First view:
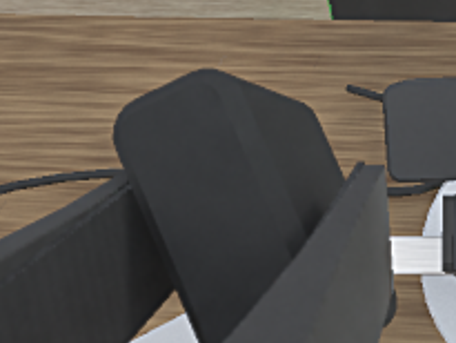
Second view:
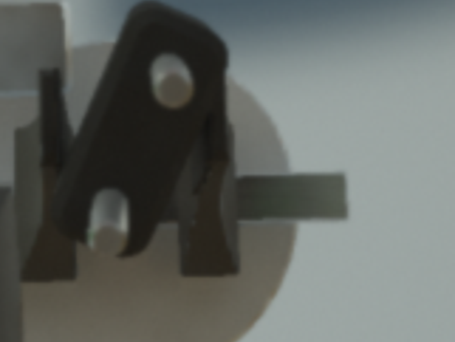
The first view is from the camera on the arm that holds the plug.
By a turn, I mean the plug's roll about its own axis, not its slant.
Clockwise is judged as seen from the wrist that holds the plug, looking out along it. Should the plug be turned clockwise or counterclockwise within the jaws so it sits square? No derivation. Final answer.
clockwise
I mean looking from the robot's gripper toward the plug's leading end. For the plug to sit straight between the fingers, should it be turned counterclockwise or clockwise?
clockwise
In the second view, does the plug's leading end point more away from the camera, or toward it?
toward
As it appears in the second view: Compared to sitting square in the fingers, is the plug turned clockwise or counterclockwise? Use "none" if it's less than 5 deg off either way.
clockwise
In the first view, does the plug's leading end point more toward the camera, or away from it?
away
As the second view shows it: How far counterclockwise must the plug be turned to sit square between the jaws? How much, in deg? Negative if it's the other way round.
+24
